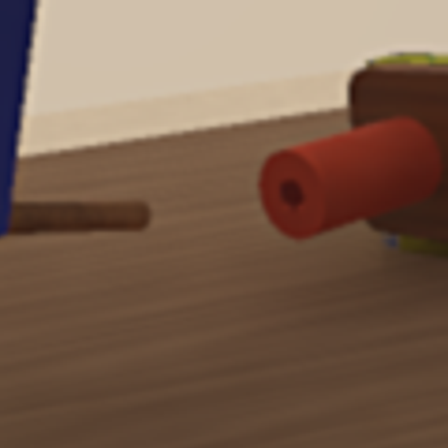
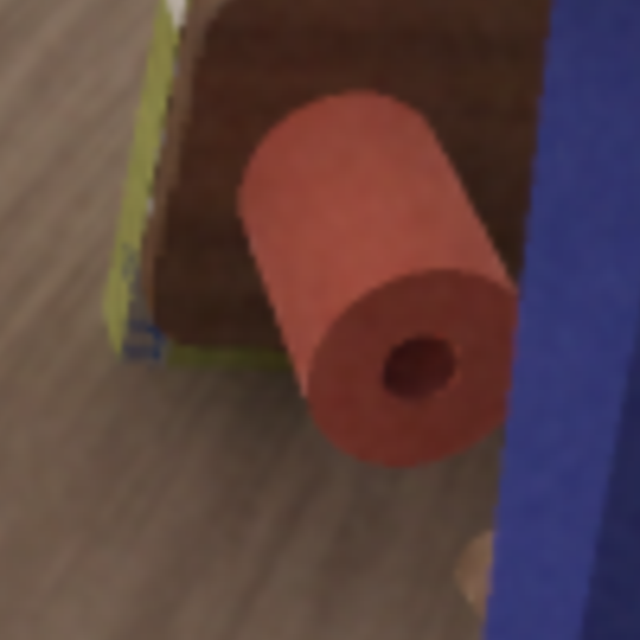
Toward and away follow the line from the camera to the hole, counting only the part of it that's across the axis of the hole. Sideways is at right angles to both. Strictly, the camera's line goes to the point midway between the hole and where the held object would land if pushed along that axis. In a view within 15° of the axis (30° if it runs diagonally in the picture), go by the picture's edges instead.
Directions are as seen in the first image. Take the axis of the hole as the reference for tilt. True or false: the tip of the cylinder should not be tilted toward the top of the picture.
False
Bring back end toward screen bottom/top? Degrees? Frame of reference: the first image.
Toward screen bottom, 11°
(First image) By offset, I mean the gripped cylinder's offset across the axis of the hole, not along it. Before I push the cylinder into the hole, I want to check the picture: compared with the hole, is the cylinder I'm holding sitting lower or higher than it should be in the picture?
higher
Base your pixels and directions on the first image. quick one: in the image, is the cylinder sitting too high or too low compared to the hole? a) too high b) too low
a
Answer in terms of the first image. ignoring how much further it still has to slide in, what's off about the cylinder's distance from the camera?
it's too far
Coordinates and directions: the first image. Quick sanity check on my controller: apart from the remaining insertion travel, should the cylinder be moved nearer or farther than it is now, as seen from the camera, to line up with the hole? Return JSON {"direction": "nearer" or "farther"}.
{"direction": "nearer"}
